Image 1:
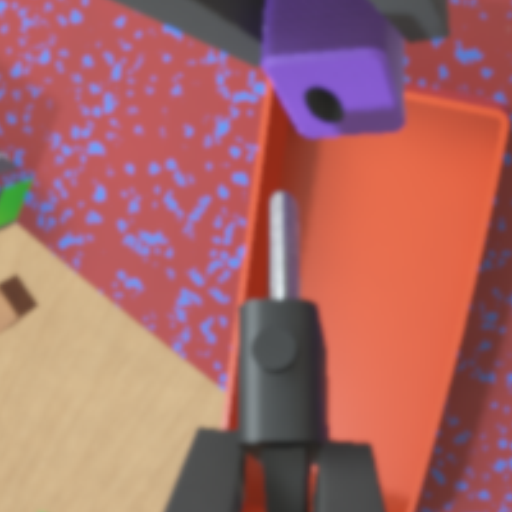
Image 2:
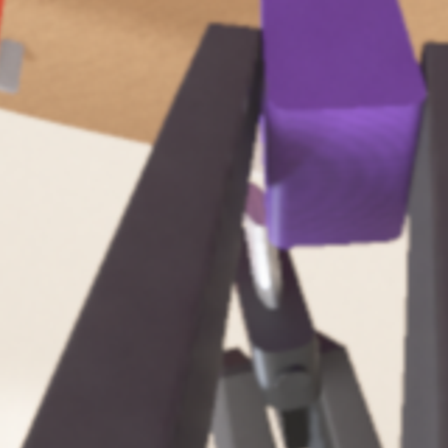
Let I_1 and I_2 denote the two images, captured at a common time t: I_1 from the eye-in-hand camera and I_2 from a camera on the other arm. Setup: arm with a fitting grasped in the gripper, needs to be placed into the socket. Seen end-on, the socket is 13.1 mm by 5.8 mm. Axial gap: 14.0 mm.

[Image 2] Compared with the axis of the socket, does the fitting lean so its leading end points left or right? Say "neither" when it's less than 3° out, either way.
Left
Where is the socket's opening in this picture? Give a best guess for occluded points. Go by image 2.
[309, 172]
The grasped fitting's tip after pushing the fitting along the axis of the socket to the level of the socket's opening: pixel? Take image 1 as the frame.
[289, 126]
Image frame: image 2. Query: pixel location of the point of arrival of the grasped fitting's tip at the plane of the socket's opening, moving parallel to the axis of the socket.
[255, 142]
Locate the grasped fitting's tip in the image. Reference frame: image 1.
[284, 206]
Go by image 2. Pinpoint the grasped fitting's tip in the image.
[256, 204]
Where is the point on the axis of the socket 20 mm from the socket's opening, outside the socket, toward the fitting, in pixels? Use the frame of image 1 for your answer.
[319, 228]
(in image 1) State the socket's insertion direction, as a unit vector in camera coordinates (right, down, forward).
[0.06, -0.95, 0.32]
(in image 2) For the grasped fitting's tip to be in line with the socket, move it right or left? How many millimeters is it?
7.7 mm right
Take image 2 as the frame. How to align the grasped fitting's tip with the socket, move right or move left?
Right
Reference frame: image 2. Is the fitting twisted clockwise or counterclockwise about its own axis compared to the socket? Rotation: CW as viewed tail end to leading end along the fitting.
Clockwise
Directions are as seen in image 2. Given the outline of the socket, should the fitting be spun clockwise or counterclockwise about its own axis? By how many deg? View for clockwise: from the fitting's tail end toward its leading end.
9° counterclockwise
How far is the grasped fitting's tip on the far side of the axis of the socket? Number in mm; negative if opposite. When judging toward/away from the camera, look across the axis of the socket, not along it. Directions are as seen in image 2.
5.9
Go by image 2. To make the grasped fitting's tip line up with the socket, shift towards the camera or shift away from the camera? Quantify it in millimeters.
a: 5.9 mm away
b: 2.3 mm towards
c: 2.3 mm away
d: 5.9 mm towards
d
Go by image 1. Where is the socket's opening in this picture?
[324, 105]
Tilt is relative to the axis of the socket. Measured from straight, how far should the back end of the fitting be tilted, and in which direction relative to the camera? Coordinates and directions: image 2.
4°, away from the camera
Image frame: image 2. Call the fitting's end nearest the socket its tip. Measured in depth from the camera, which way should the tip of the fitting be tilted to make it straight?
Toward the camera
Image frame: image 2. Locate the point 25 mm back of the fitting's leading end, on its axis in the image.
[271, 300]
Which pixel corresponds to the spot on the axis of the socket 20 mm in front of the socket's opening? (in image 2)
[304, 256]
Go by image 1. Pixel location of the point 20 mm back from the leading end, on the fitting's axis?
[286, 329]
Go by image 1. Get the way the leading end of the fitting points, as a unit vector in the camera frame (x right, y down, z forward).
[0.00, -0.91, 0.41]
